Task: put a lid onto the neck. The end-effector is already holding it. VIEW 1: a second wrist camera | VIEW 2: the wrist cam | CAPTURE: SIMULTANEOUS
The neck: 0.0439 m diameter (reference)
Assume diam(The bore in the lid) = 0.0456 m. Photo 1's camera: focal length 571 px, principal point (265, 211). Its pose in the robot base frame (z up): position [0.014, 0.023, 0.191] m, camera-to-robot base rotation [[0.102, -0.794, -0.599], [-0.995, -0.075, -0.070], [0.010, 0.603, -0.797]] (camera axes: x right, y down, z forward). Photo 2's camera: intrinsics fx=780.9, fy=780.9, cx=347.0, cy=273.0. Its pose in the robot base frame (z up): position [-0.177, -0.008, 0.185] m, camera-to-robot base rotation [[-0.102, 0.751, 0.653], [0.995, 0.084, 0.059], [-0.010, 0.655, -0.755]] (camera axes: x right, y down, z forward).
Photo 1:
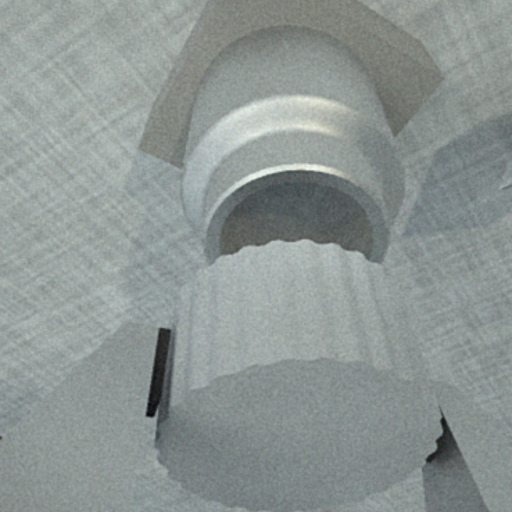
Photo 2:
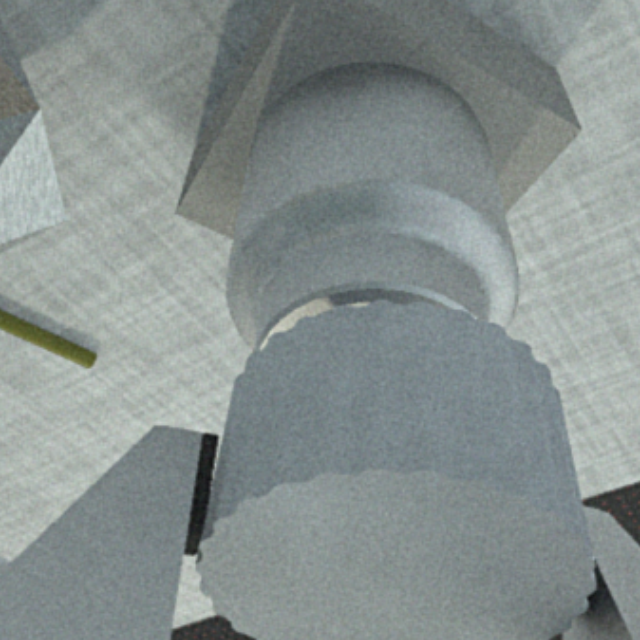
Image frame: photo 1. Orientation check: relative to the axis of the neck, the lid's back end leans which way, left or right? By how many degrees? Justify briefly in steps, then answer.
Leading end at (287, 328)
20 mm back along its center line: (295, 410)
If it were straight, that would be at (291, 409)
The difference has a component of 3.9 px right
At about 5.27 px/mm, that's 3.9 / 5.27 = 0.7 mm
Its back end leans asin(0.7 / 20) = 2° that way, so its leading end points left
=> 2° right
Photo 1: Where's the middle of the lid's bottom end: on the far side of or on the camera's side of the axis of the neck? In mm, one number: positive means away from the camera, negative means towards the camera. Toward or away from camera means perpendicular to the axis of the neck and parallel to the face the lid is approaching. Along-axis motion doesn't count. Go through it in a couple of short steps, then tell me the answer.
Photo 1: leading end at (287, 328), neck at (296, 245)
Photo 2: leading end at (393, 422), neck at (373, 375)
Let g be the gap along the axis, d the offset away from photo 1's camera, and s the offset to the right in photo 1
s ≈ -3.4 mm
In photo 1 it looks 17.8 mm out along the axis: 0.65 g + 0.76 d + 0.01 s = 17.8
In photo 2 it looks 7.4 mm out along the axis: 0.75 g - 0.66 d + 0.03 s = 7.4
Solving: g = 17.5 mm, d = 8.5 mm
=> 8.5
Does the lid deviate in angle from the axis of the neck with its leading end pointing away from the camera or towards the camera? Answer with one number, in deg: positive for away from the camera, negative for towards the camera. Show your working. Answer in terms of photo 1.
Leading end at (287, 328)
20 mm back along its center line: (295, 410)
If it were straight, that would be at (291, 409)
The difference has a component of 1.3 px away from the camera
At about 3.08 px/mm, that's 1.3 / 3.08 = 0.4 mm
Its back end leans asin(0.4 / 20) = 1° that way, so its leading end points towards the camera
=> -1
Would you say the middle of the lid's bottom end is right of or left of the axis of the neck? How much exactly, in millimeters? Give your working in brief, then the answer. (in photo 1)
Leading end at (287, 328), neck at (296, 245)
Gap along the axis ≈ 17.5 mm
Pushed straight on, it lands at (284, 273)
Its miss has a component of 14.3 px left
Scale that way ≈ 4.21 px/mm
Offset = 14.3 / 4.21 = 3.4 mm
=> 3.4 mm left
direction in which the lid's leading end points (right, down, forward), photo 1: [-0.05, -0.62, 0.79]
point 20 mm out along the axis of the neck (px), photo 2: (375, 468)
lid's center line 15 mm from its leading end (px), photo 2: (393, 505)
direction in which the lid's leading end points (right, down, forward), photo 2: [0.05, -0.64, 0.77]
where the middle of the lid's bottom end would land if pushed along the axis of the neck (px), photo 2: (390, 341)
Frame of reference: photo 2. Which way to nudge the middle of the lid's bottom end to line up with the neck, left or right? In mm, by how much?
3.1 mm left
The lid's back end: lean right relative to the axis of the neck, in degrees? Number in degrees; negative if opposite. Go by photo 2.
-2
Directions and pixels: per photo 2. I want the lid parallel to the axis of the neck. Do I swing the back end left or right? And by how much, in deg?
2° right
